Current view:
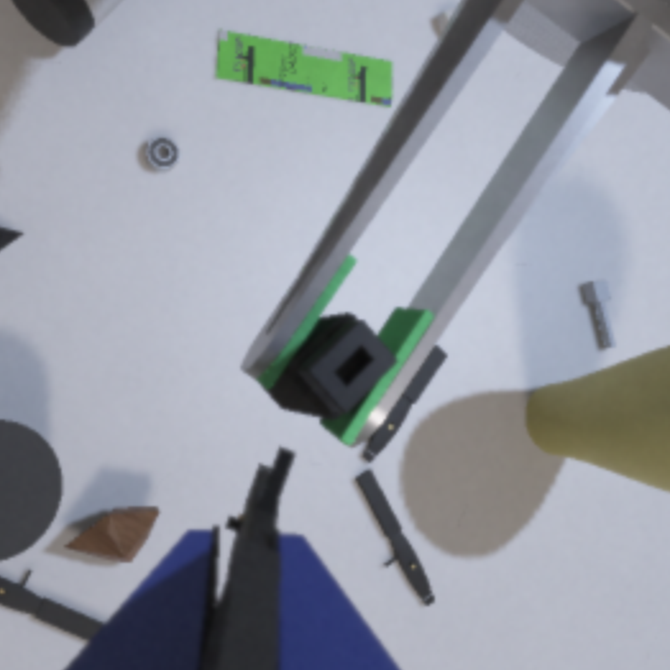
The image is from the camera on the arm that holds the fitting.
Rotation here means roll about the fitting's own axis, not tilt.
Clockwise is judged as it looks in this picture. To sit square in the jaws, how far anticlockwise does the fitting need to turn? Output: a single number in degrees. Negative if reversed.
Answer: 17

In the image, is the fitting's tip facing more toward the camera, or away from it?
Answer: Away

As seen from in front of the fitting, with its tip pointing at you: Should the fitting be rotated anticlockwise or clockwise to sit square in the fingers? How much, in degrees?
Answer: Clockwise, 17°
